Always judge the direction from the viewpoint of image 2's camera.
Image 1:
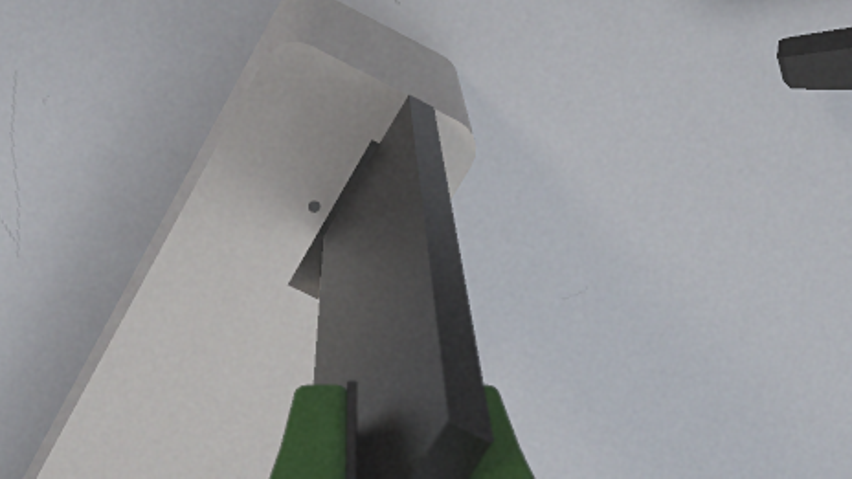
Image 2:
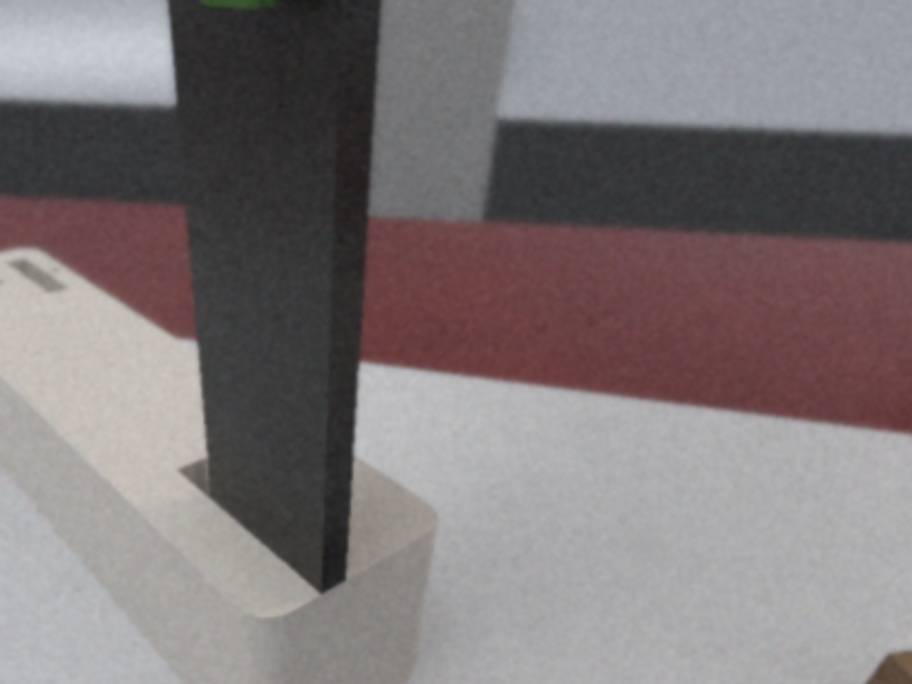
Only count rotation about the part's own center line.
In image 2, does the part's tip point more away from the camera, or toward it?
Away

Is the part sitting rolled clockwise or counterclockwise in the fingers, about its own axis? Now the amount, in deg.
29° clockwise
